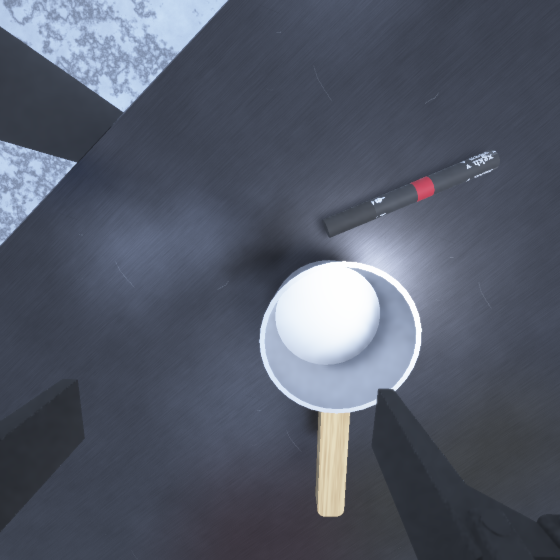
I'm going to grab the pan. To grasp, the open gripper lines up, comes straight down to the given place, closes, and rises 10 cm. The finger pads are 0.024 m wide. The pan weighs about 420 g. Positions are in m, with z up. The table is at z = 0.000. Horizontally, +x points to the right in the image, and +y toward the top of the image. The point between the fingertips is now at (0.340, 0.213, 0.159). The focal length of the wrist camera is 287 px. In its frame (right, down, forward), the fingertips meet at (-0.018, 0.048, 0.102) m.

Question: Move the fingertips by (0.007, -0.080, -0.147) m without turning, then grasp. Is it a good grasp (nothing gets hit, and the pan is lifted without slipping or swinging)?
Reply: No.

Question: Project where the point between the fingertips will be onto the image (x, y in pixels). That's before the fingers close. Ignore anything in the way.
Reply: (267, 385)

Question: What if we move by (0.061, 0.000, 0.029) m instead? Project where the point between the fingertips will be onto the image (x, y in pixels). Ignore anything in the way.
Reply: (445, 489)

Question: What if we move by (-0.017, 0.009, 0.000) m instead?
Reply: (179, 392)

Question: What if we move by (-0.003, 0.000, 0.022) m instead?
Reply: (205, 466)

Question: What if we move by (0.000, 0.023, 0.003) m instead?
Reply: (224, 358)

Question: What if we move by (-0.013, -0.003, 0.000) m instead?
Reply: (193, 420)

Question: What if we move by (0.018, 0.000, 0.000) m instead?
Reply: (280, 414)

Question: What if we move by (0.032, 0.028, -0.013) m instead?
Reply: (316, 326)
